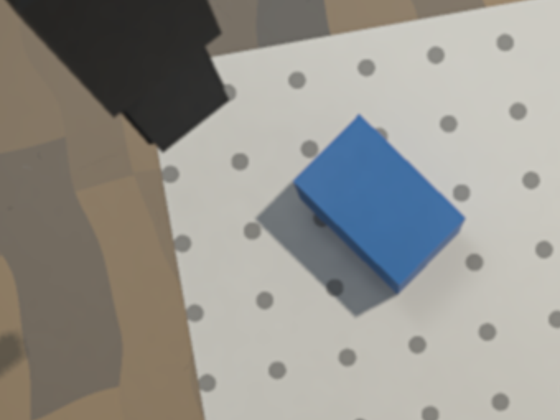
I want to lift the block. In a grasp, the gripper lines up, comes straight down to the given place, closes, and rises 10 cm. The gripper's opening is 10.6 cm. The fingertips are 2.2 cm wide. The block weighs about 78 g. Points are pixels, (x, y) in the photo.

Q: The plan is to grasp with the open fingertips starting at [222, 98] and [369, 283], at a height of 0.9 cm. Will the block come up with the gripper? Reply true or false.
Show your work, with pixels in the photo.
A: Way in: a finger hits the block at [401, 271].
Answer: false
